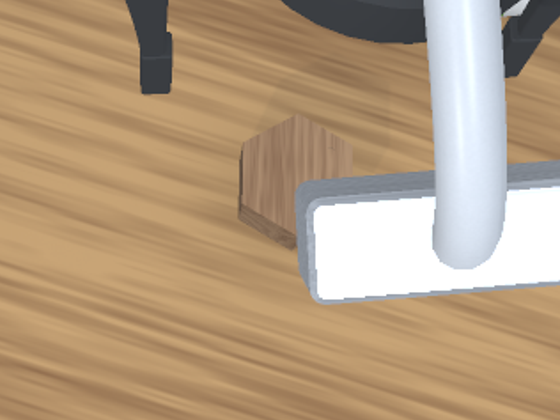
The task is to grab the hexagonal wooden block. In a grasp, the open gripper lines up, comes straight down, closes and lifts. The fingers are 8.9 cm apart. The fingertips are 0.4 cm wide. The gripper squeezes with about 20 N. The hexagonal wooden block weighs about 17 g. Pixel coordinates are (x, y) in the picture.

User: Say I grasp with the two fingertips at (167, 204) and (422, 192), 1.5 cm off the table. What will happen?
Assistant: It's held firmly, and lifts cleanly.
